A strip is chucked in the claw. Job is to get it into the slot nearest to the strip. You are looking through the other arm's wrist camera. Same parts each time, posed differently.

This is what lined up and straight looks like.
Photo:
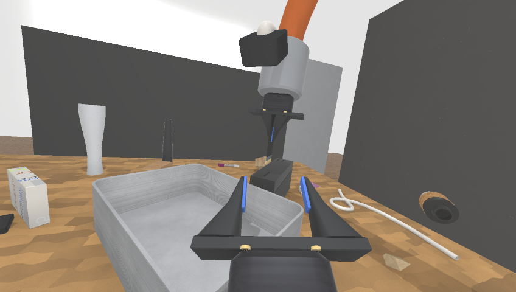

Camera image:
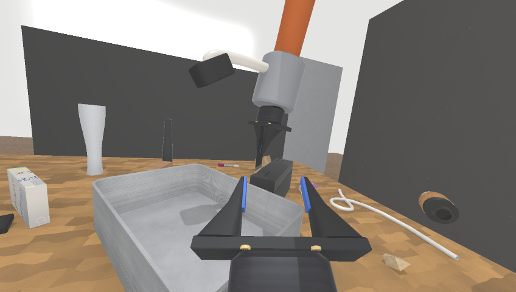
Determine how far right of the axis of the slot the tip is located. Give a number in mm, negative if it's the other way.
-15
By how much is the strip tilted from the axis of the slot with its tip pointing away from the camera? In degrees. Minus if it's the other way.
3.4
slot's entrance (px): (266, 174)
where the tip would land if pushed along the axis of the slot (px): (257, 171)
